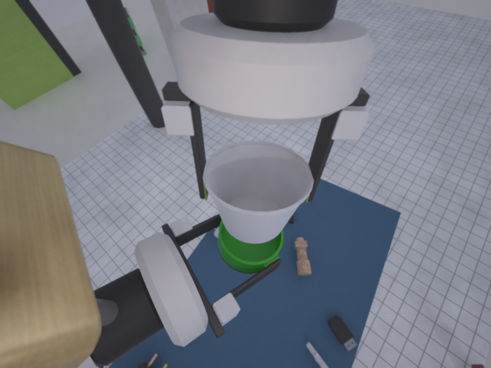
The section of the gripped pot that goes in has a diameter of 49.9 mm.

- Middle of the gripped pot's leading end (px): [253, 216]
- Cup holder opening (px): [251, 231]
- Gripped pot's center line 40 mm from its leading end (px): [256, 180]
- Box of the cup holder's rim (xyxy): [221, 206, 281, 261]
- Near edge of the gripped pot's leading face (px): [245, 242]
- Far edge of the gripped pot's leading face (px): [260, 195]
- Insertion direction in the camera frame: [-0.12, 0.62, 0.78]
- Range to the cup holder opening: 19.8 cm
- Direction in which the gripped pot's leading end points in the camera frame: [-0.02, 0.71, 0.70]
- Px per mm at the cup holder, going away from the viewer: 1.0
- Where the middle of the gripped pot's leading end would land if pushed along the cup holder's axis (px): [249, 228]
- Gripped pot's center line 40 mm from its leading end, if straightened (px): [262, 186]
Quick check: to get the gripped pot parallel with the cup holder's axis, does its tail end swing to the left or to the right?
Right
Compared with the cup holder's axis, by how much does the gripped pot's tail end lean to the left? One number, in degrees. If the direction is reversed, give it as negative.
7.1
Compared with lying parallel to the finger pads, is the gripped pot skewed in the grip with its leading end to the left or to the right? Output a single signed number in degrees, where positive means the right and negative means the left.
0.0
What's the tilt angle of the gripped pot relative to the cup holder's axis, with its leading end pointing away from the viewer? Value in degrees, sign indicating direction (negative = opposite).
-5.2
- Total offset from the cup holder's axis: 3.5 mm
